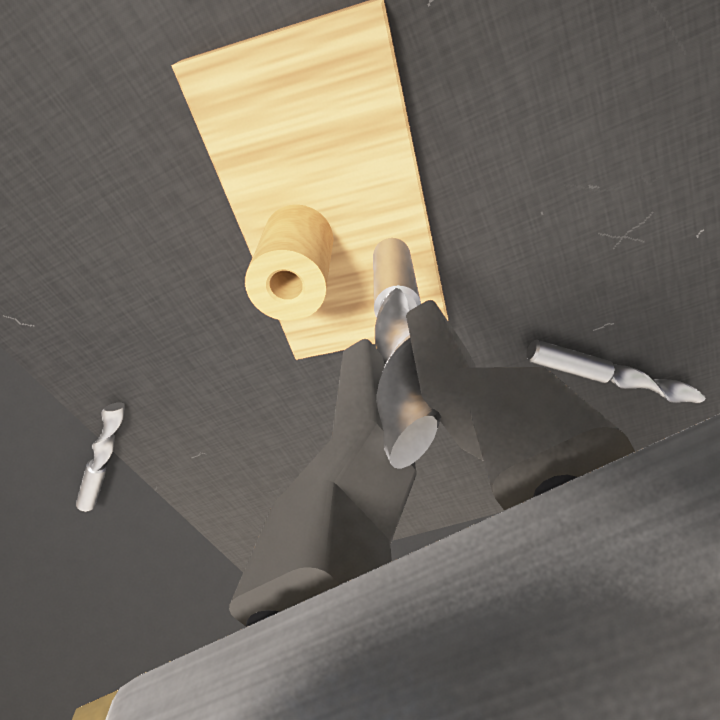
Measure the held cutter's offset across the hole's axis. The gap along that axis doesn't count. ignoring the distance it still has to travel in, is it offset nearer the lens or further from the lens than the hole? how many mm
nearer the lens, 23 mm
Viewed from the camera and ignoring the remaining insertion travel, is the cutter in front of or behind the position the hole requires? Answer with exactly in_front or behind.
in_front
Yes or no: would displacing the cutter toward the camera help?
No
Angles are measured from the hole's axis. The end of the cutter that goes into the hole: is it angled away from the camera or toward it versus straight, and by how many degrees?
Away from the camera, 9°
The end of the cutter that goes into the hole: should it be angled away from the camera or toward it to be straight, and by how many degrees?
Toward the camera, 9°
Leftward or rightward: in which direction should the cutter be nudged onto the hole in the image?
Leftward
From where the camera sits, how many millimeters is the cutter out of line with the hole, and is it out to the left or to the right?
31 mm, to the right
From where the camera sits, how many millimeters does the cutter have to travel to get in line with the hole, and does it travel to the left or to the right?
31 mm, to the left
